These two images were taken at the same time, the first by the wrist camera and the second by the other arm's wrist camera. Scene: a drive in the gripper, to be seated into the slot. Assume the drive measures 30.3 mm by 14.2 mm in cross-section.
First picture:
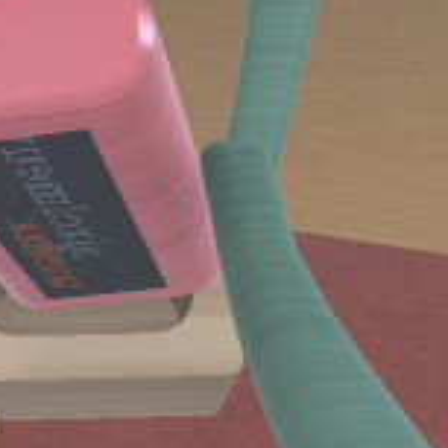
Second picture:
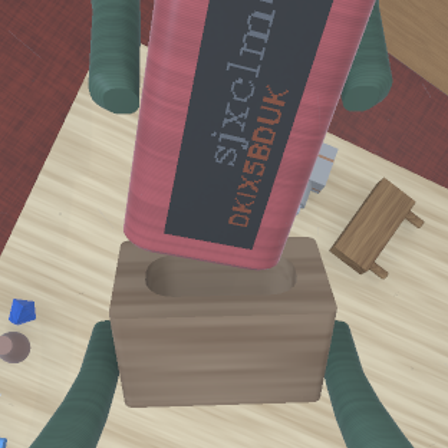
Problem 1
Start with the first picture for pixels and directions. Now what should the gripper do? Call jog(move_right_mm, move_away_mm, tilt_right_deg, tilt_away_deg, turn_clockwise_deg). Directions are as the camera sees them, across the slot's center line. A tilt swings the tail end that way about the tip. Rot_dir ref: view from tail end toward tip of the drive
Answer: jog(-3.7, -1.7, 13, 1, 0)
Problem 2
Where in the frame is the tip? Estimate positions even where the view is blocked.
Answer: [112, 256]
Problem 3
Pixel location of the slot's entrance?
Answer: [85, 285]
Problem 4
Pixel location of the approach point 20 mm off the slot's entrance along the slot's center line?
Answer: [86, 233]
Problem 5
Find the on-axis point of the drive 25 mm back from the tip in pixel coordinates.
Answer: [70, 184]
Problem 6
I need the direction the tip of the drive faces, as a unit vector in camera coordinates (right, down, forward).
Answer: [0.23, 0.40, 0.88]
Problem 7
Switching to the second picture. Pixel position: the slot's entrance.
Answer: [221, 273]
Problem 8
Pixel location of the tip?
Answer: [201, 244]
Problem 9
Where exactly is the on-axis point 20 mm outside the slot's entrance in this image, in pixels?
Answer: [221, 182]
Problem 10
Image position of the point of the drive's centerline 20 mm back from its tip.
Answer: [227, 144]
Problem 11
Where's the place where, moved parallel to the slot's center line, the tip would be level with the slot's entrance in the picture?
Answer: [202, 278]
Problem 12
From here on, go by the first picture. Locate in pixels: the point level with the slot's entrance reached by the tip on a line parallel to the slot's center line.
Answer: [111, 275]
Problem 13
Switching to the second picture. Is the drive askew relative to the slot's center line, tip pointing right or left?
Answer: left
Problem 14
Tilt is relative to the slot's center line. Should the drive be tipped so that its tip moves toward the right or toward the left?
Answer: Its tip should move toward the right.
